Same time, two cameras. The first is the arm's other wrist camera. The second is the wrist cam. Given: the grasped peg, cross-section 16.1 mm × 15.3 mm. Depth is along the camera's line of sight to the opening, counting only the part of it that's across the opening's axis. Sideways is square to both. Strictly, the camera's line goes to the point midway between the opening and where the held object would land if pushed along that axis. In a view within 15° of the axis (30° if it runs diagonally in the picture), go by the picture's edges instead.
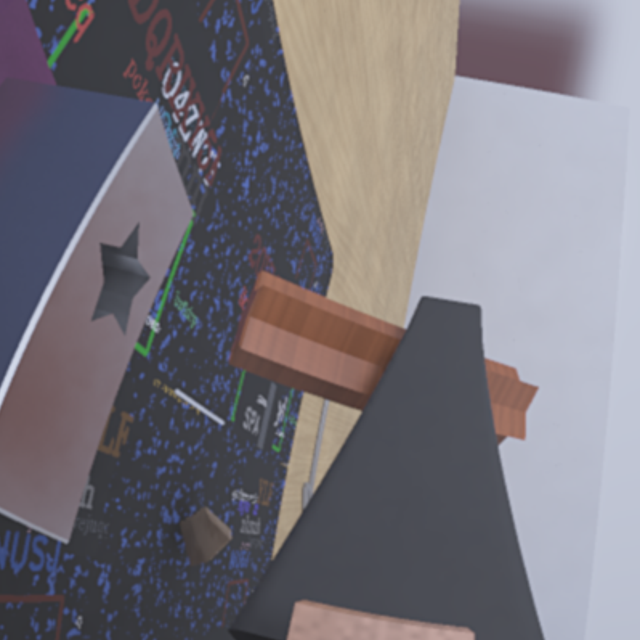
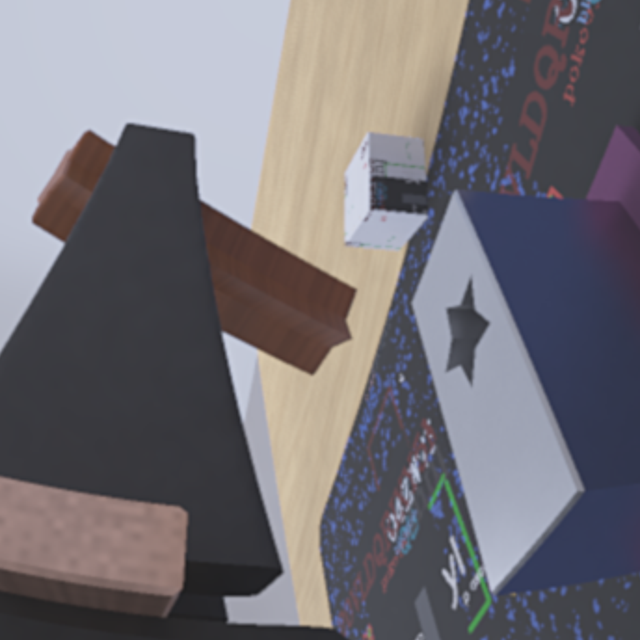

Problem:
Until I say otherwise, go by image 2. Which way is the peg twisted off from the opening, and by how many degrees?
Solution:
Clockwise, 14°

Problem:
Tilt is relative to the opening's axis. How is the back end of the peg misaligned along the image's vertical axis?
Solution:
Tilted up

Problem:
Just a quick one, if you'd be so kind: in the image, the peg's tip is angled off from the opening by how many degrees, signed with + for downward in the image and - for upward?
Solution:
+20°

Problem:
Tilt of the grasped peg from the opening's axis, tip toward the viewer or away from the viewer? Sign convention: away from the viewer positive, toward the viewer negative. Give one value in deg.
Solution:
18

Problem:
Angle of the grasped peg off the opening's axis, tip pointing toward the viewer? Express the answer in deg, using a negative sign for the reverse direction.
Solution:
-18
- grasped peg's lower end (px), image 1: (244, 315)
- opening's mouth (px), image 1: (121, 280)
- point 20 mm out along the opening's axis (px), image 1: (224, 307)
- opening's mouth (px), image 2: (464, 333)
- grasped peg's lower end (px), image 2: (329, 330)
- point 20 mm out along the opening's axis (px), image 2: (352, 328)
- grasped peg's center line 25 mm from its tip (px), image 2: (201, 262)
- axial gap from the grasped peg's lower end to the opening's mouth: 23.8 mm
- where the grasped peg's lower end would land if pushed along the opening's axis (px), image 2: (464, 337)
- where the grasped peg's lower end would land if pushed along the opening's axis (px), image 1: (119, 283)

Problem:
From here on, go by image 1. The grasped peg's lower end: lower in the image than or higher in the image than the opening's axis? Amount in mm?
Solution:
0.6 mm lower

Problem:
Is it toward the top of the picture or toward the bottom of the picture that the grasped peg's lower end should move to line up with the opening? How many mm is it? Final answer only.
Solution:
0.6 mm up

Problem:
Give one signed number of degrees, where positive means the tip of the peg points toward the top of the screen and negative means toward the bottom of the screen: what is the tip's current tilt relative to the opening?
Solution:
9
